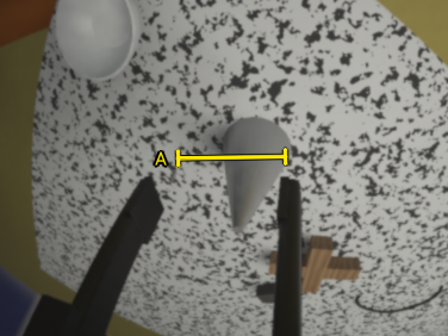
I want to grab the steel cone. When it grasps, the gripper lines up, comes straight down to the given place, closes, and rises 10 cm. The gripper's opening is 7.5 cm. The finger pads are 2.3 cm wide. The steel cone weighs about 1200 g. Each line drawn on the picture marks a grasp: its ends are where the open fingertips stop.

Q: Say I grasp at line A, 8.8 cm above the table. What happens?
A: The fingers miss it, and close on air.
